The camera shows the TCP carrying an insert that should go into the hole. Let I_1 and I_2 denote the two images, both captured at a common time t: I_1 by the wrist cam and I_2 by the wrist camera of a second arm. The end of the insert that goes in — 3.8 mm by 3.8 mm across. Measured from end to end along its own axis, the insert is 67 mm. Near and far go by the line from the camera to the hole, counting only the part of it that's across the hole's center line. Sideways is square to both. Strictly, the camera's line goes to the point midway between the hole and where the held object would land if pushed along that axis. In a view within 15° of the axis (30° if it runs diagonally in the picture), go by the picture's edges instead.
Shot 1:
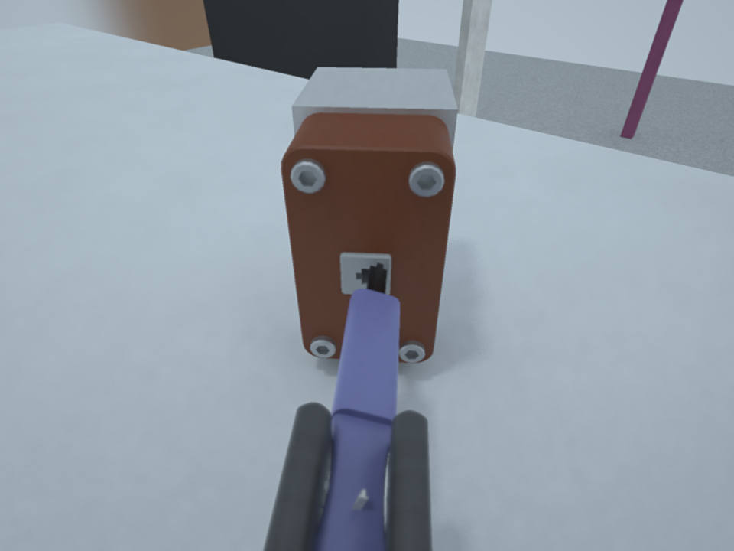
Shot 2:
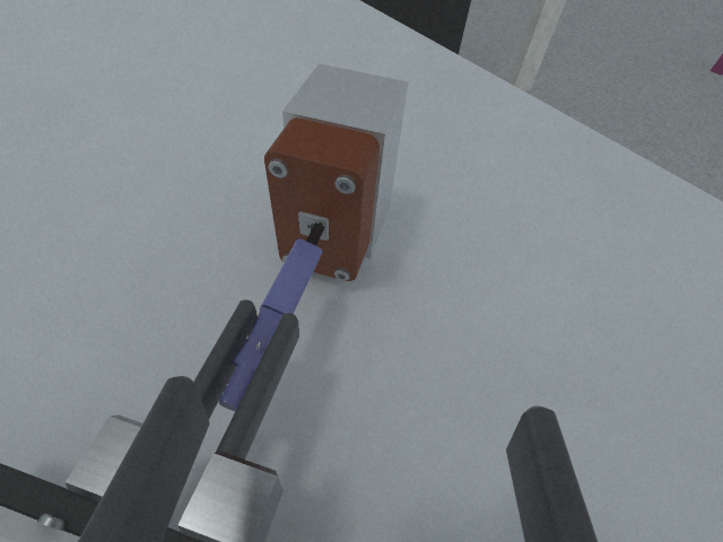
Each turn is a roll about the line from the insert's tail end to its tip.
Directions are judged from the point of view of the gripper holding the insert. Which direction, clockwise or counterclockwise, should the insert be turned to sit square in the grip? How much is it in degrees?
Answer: 15° counterclockwise
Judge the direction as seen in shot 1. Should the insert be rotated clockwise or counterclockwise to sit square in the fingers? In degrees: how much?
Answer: 15° counterclockwise
